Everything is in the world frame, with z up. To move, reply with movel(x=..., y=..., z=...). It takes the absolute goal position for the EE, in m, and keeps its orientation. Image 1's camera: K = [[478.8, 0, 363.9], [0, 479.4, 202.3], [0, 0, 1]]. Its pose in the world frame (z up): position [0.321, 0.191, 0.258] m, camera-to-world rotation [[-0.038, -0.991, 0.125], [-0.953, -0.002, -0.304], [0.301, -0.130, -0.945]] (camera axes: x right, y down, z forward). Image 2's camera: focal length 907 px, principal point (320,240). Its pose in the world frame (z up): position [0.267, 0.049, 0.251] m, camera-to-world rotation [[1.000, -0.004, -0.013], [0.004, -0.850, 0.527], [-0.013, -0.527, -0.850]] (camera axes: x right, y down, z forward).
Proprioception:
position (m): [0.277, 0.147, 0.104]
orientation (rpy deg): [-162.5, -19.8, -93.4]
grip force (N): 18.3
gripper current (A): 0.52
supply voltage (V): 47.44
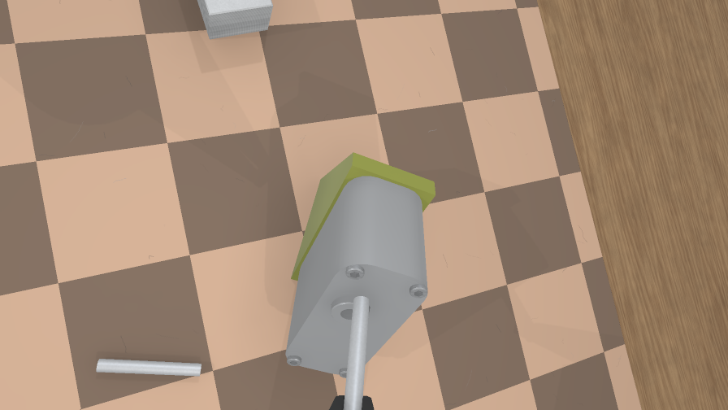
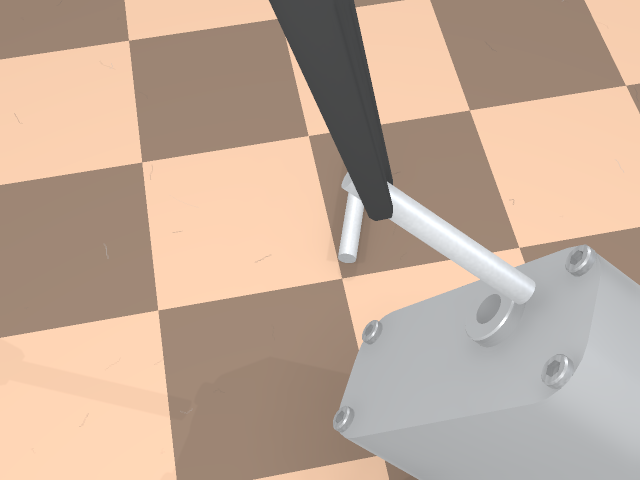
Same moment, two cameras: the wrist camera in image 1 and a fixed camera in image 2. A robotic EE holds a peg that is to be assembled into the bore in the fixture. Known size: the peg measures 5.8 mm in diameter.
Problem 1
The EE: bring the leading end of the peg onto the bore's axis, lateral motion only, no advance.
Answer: movel(x=0.270, y=0.149, z=0.094)
